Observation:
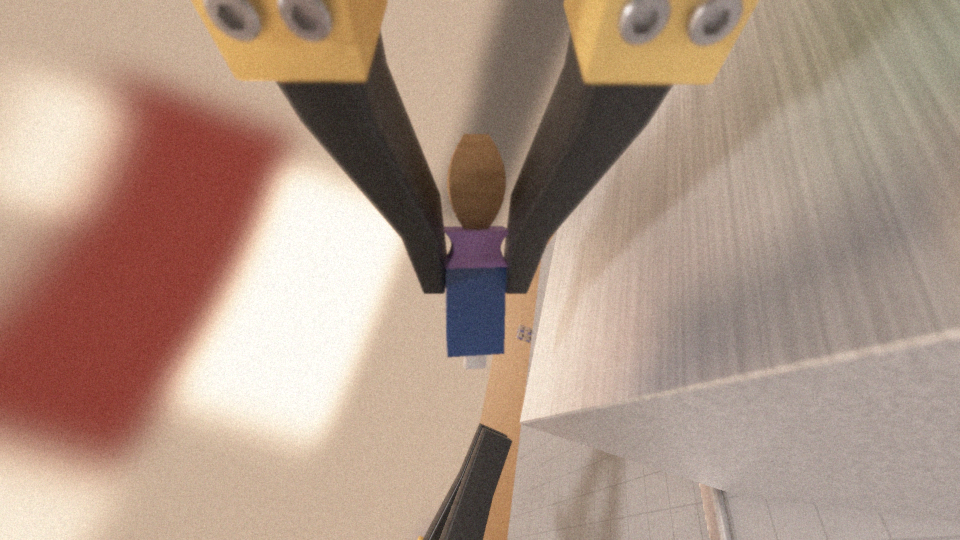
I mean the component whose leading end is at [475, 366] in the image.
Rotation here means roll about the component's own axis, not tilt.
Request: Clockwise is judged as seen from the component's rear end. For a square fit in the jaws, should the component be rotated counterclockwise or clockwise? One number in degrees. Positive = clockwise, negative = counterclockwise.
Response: 8
